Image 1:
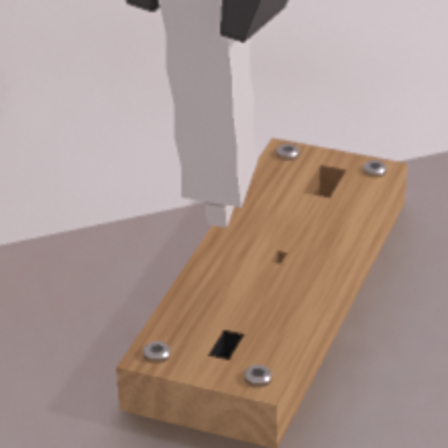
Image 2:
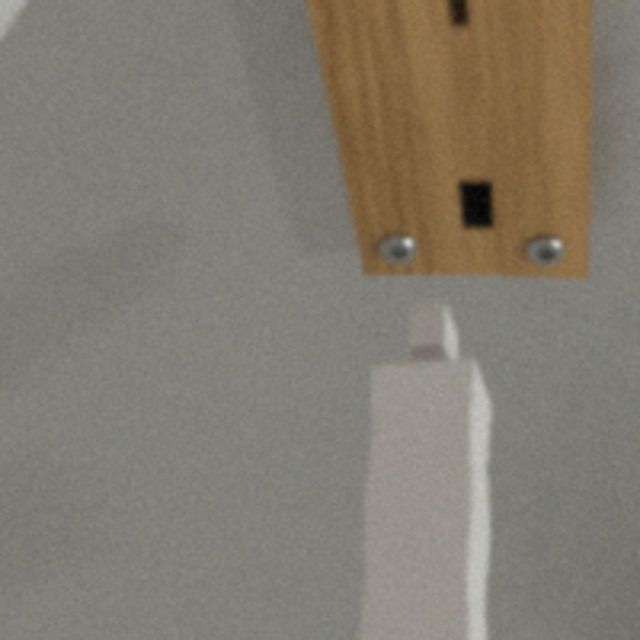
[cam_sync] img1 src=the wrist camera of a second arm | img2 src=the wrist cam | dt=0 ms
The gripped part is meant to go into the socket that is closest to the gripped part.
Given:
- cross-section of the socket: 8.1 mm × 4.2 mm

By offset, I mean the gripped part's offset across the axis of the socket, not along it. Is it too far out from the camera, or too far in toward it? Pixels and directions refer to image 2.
Too far in toward the camera, 4.4 mm.

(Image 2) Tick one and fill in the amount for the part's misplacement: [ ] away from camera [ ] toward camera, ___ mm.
Toward camera, 4.4 mm

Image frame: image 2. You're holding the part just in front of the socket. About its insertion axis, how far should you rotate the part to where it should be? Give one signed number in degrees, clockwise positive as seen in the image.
+6°

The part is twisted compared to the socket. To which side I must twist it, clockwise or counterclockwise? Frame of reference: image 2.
Clockwise

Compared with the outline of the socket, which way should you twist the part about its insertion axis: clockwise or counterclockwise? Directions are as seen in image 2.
Twist it clockwise.

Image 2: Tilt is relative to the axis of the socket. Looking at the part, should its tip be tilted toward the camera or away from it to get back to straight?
away

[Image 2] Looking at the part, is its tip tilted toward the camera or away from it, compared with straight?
toward

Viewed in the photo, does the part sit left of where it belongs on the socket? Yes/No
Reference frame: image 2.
Yes

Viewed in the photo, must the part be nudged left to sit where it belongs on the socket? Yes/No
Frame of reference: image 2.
No

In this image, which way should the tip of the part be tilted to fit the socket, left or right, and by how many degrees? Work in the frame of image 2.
Right, 6 degrees
